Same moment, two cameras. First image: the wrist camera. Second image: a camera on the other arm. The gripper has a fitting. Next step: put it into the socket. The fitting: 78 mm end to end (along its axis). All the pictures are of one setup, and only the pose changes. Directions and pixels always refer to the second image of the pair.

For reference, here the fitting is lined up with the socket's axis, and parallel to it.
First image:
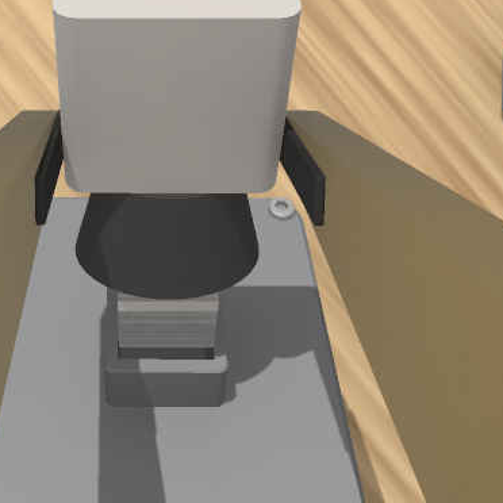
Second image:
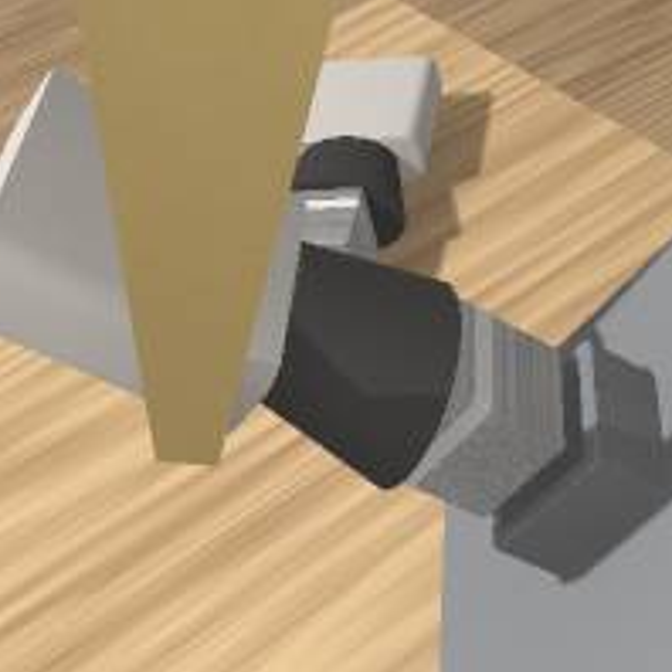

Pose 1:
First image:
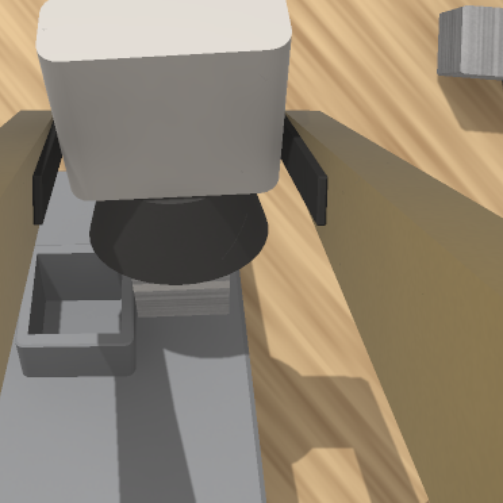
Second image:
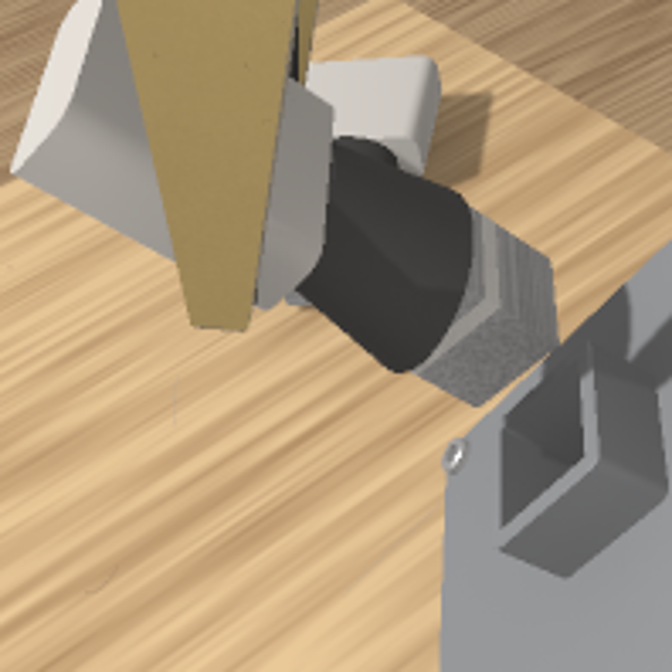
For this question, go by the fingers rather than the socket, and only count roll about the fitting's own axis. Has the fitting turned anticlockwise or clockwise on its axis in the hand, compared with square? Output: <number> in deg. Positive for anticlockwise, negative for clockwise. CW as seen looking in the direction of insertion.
0
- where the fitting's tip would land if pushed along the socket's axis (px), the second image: (529, 341)
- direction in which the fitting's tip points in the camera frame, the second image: [0.70, 0.47, 0.54]

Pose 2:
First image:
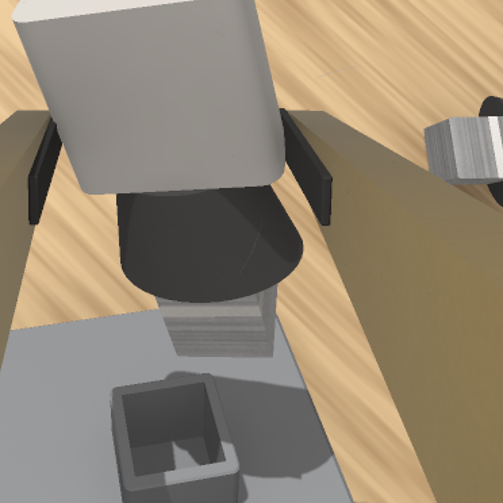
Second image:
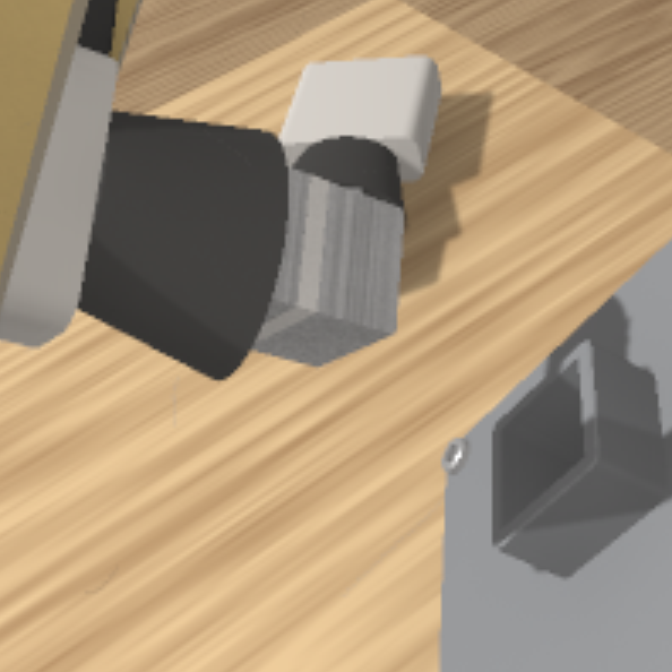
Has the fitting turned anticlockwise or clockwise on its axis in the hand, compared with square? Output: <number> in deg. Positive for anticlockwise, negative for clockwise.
-12
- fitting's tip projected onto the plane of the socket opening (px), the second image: (540, 380)
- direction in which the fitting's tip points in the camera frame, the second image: [0.73, 0.27, 0.63]

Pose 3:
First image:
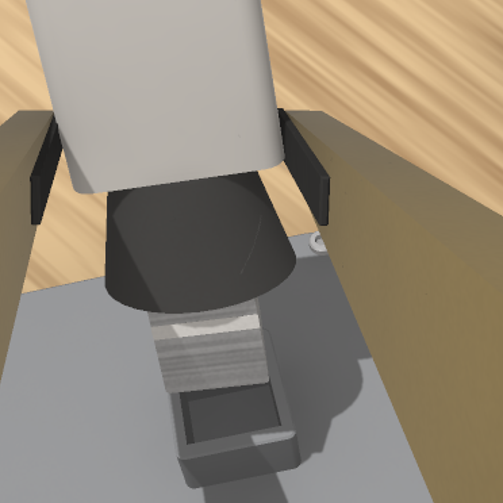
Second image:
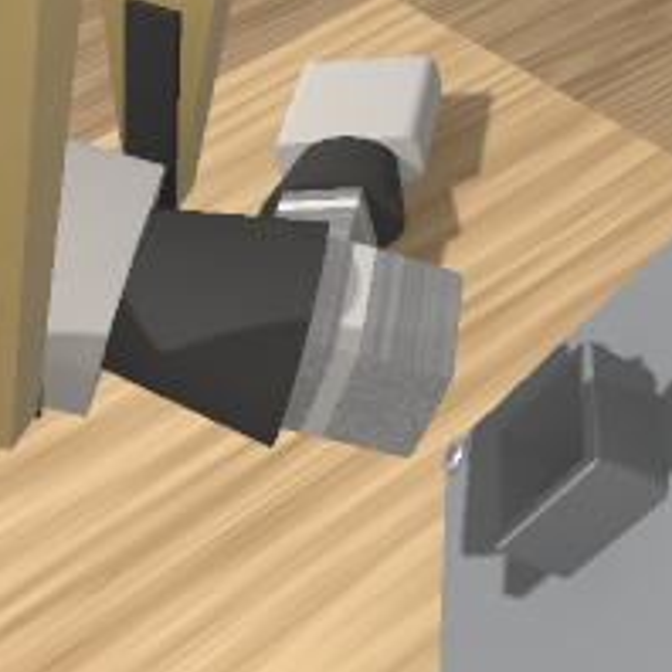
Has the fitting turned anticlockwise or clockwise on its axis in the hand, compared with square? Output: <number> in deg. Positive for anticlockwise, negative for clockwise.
-3
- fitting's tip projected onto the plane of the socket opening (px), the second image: (557, 424)
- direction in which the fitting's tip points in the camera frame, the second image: [0.92, 0.27, 0.28]

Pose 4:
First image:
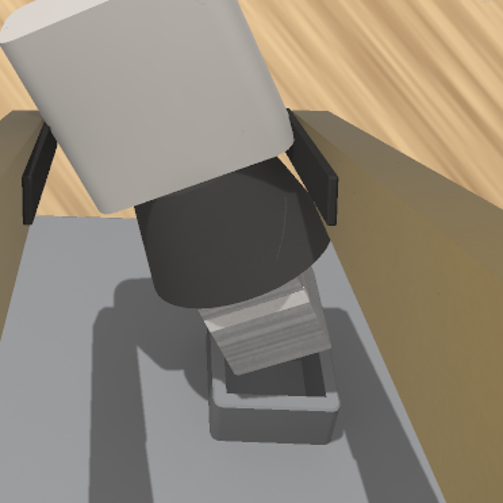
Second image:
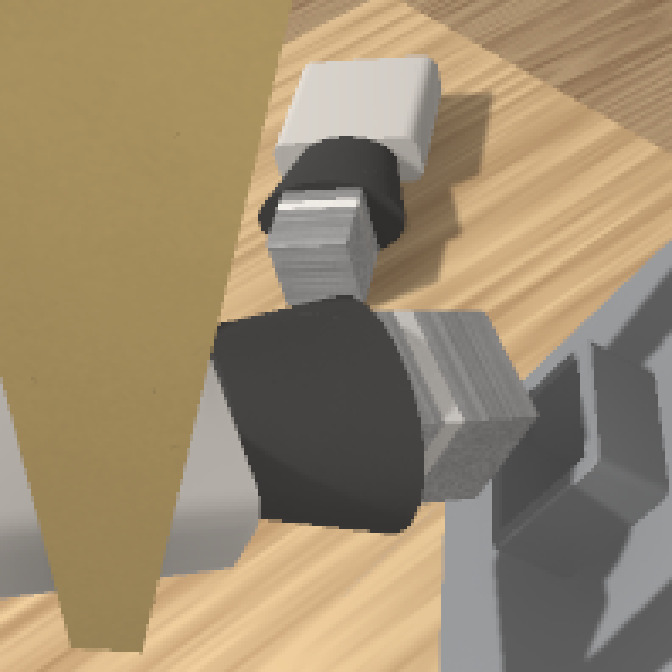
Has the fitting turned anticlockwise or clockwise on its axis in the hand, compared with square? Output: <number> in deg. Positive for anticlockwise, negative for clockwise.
-2
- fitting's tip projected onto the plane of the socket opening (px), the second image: (547, 435)
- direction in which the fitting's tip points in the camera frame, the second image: [0.76, 0.01, 0.65]

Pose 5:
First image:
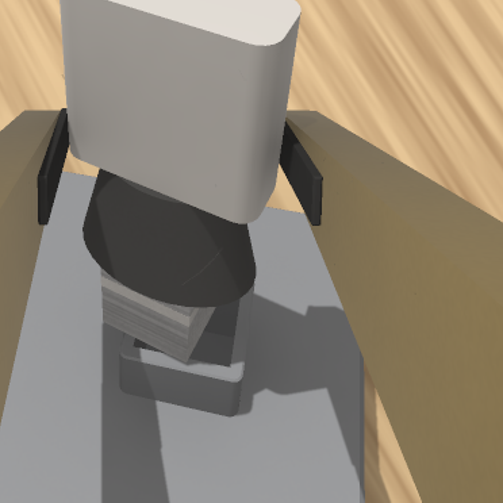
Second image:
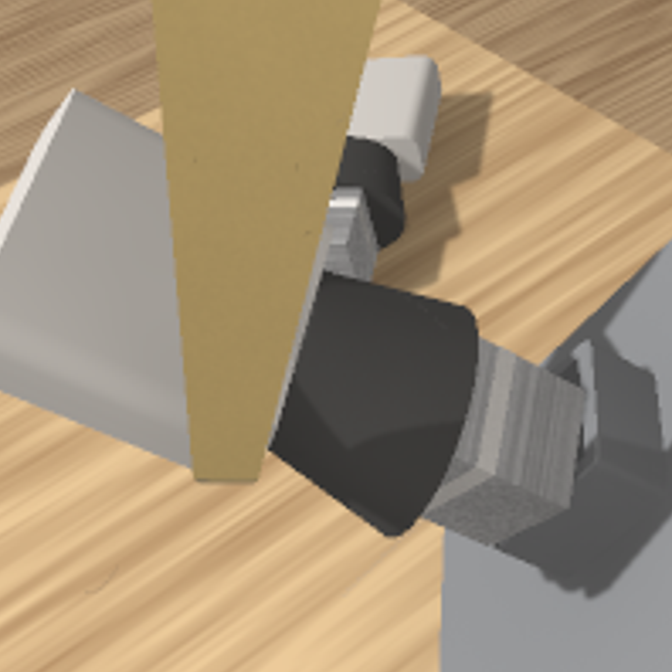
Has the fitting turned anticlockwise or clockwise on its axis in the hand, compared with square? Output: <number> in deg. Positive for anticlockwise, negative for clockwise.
-29
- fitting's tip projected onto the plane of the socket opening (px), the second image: (540, 470)
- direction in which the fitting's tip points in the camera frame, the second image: [0.77, 0.44, 0.46]
